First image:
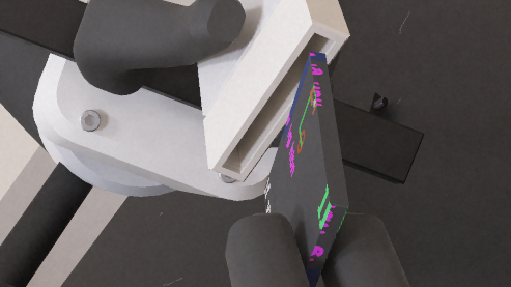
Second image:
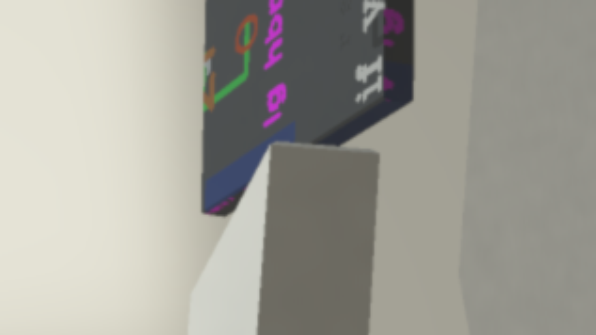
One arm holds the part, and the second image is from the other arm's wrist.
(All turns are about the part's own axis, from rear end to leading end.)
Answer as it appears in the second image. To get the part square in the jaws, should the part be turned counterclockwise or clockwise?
Clockwise
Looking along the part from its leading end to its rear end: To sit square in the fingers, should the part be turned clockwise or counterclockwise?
Clockwise
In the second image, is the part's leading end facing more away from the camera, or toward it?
Toward
